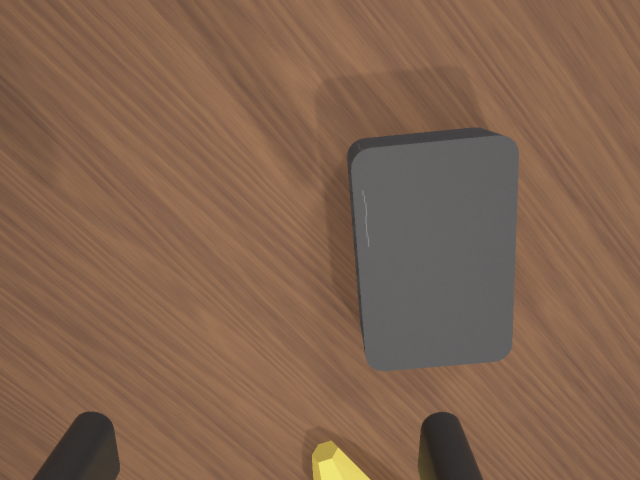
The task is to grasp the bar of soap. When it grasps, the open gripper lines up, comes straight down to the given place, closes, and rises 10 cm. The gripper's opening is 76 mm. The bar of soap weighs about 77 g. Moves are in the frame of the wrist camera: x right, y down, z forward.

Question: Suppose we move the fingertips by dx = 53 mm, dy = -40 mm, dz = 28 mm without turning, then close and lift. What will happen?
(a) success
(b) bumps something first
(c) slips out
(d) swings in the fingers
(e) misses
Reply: e

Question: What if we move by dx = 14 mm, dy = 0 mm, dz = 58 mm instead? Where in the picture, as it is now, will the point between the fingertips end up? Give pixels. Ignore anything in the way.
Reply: (322, 377)

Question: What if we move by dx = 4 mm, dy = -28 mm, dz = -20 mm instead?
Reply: (276, 349)

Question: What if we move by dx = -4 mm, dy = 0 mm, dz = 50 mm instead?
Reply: (271, 384)

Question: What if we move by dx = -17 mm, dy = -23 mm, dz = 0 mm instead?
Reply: (204, 351)
